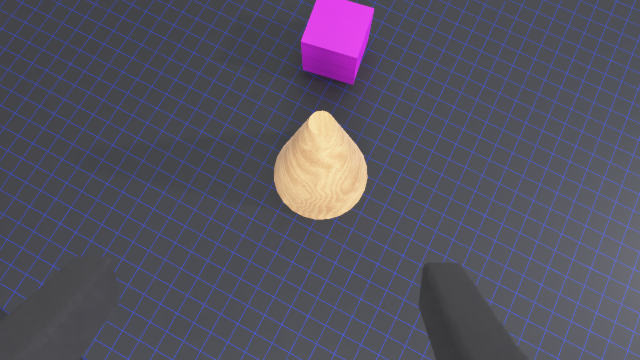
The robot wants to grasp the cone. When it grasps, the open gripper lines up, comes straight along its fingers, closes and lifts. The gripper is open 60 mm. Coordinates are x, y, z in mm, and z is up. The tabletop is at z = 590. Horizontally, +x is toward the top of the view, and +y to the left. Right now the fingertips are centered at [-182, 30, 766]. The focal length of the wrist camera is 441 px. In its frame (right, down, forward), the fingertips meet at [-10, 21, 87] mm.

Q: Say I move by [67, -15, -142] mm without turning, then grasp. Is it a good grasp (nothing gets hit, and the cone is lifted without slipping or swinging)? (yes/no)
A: yes

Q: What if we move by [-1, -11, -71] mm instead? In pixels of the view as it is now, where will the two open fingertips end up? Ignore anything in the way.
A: [237, 286] and [407, 289]

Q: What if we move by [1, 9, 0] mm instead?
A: [72, 279] and [376, 284]
